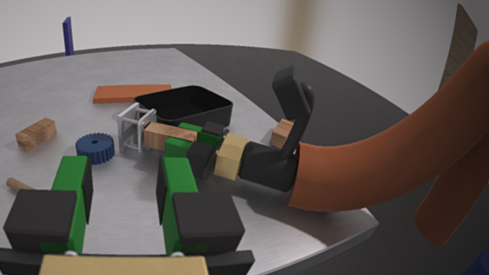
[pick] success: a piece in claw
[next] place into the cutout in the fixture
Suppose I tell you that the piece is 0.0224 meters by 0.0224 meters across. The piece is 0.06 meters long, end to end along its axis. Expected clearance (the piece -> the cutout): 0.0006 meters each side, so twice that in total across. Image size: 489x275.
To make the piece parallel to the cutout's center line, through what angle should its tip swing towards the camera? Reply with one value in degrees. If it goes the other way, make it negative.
-3
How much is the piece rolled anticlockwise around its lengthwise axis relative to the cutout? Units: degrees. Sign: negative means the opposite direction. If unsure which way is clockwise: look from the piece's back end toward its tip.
1
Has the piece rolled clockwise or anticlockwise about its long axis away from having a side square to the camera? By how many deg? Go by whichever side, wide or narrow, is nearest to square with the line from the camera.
33 degrees anticlockwise
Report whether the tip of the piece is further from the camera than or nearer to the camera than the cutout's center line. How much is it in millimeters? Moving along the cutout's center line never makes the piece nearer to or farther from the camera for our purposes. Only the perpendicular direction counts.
Hard to tell from this view: somewhere between 12.0 mm nearer and 2.0 mm further. A closer look or another angle would help.
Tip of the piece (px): [147, 133]
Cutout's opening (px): [148, 131]
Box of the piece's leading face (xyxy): [143, 122, 150, 144]
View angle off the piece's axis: 70 degrees
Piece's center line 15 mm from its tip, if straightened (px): [158, 136]
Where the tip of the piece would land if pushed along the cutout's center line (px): [146, 133]
